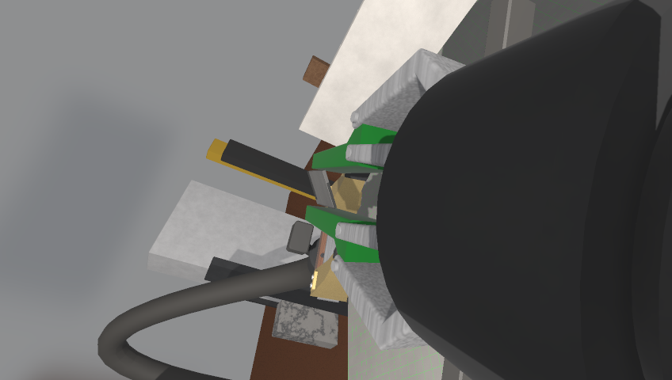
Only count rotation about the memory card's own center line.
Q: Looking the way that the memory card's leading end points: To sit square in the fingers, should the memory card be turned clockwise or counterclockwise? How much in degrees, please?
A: Clockwise, 26 deg
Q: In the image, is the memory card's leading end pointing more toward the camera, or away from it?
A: Away
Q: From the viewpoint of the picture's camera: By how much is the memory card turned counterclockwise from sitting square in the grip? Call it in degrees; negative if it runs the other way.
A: +26
